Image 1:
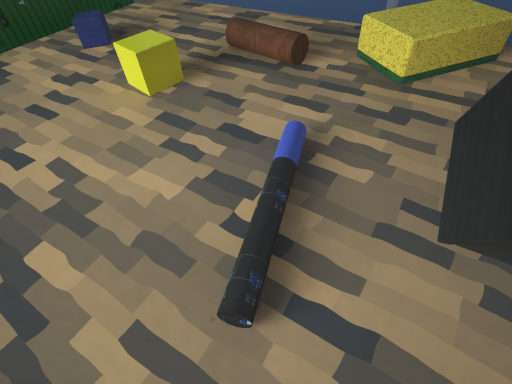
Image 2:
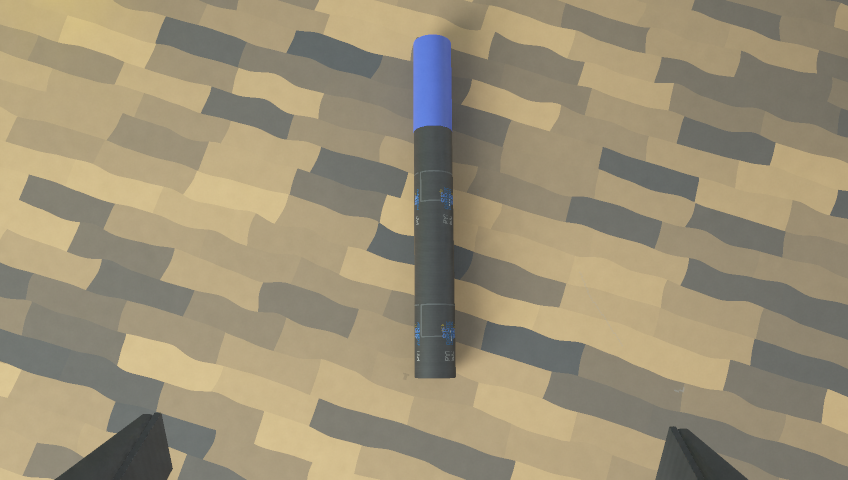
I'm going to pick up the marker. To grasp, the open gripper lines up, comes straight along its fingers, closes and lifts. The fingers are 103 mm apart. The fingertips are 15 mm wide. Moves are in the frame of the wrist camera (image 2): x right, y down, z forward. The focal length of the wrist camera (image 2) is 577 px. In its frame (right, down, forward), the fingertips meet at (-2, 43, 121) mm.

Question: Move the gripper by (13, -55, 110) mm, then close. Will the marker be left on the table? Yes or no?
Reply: No

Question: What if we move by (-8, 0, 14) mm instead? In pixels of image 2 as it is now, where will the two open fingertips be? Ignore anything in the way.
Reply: (160, 419) and (603, 431)

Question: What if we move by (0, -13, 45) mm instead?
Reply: (237, 339) and (597, 349)

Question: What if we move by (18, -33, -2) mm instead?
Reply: (254, 283) and (754, 297)

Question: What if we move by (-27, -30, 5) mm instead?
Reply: (51, 294) and (525, 307)

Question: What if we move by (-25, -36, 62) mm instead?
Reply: (175, 258) and (501, 267)

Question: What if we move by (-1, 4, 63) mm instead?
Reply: (251, 384) and (575, 393)

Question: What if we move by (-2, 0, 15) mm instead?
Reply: (188, 417) and (626, 429)
